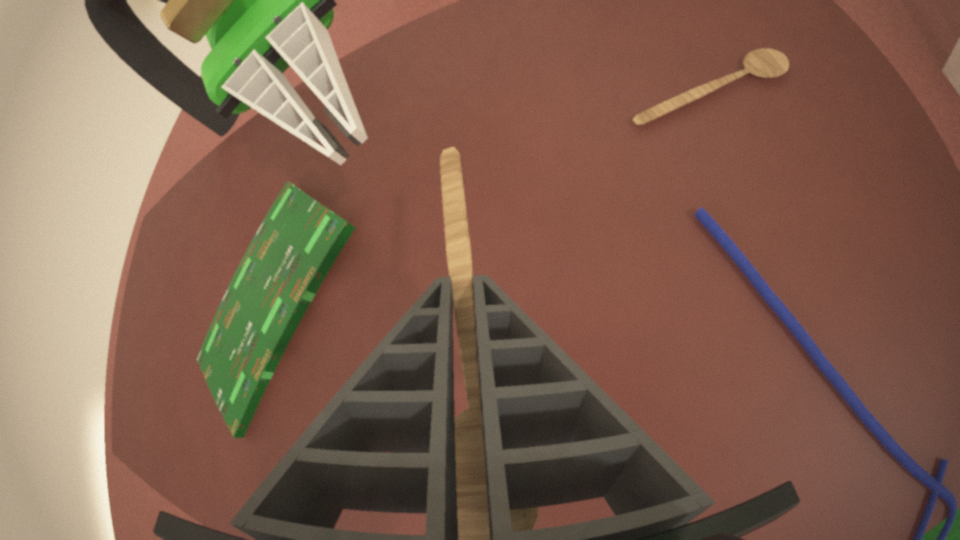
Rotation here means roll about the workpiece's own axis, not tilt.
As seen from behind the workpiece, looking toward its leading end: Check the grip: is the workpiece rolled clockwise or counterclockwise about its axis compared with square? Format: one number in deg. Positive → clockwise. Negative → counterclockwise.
-18
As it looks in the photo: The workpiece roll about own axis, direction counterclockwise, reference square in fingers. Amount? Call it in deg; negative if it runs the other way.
18
